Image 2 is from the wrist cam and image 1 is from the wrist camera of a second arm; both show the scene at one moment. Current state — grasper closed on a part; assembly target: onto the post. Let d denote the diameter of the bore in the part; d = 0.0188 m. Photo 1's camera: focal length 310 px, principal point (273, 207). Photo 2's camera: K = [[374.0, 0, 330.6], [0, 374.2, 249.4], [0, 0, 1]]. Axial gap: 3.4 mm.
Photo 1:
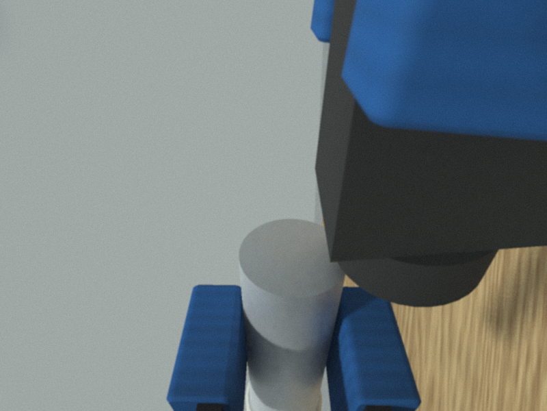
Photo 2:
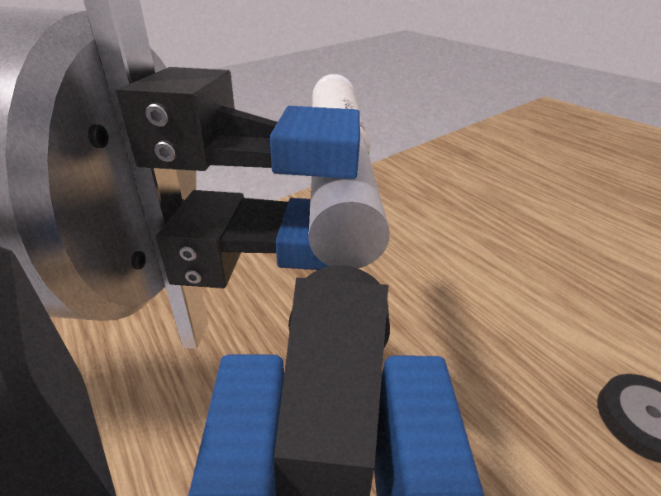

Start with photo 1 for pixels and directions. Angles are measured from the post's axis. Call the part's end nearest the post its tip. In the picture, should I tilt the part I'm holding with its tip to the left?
Yes
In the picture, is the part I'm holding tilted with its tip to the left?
No
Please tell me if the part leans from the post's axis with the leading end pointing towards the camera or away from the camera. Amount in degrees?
8.4° away
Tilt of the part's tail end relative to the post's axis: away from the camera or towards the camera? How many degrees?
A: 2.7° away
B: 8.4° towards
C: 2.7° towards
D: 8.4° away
B
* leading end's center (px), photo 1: (403, 243)
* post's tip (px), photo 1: (293, 252)
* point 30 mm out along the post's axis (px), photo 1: (305, 58)
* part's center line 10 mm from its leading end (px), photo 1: (414, 195)
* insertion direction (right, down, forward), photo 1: [-0.01, 0.80, 0.60]
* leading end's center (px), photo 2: (341, 304)
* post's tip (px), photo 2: (349, 237)
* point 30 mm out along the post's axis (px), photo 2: (360, 342)
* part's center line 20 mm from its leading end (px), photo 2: (335, 365)
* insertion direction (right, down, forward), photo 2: [-0.02, -0.58, 0.81]
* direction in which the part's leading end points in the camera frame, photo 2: [0.08, -0.46, 0.88]
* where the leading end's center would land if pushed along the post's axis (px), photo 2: (340, 295)
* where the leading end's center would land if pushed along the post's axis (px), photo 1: (398, 258)
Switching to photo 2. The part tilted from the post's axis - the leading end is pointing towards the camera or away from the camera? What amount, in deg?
8.5° away
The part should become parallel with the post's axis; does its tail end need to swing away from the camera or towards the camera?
away
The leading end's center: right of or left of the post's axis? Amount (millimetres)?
3.1 mm left
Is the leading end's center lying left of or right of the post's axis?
left
